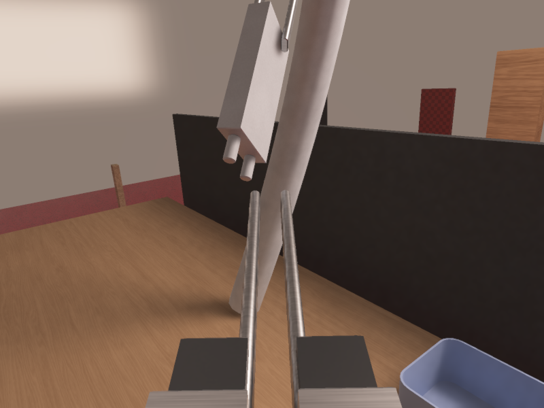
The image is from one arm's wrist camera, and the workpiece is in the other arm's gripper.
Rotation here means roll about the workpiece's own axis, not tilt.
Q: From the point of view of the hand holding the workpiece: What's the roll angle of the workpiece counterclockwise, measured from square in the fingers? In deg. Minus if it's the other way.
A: -16.8
